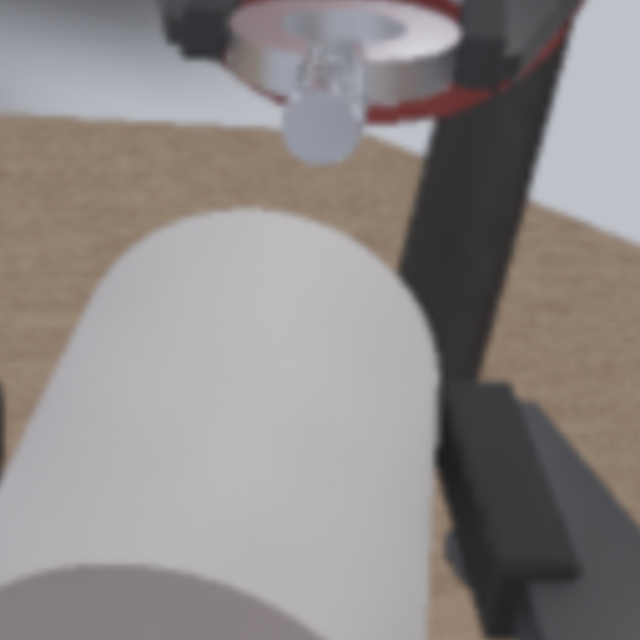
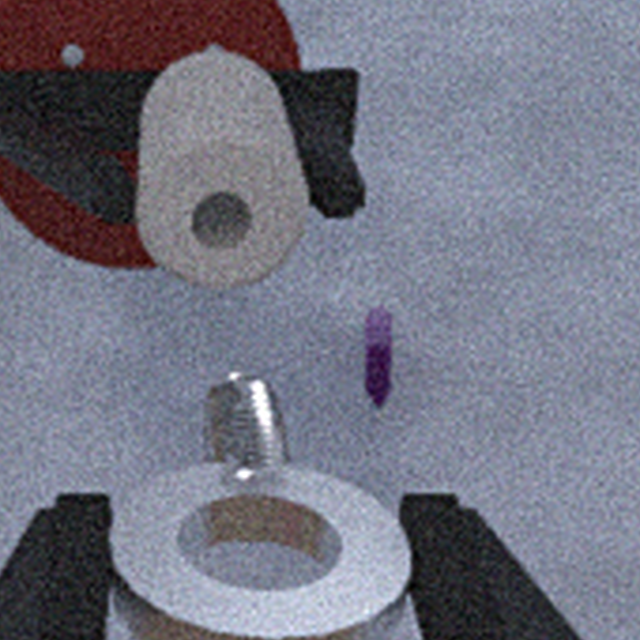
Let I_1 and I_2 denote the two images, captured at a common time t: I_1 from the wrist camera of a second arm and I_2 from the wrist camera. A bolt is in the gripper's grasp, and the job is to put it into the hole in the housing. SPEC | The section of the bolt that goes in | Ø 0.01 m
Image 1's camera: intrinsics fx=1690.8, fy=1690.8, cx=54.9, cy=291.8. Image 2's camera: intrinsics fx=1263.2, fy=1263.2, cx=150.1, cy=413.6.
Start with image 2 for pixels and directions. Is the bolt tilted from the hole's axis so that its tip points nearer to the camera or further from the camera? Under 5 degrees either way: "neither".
neither
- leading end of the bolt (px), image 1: x=321, y=127
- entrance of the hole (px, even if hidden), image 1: x=257, y=378
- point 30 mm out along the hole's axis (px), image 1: x=292, y=242
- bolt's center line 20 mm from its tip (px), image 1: x=334, y=77
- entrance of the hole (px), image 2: x=221, y=221
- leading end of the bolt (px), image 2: x=241, y=405
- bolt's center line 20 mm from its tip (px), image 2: x=250, y=490
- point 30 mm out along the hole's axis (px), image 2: x=229, y=292
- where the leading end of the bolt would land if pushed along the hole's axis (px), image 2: x=221, y=220
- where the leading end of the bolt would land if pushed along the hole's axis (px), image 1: x=257, y=376
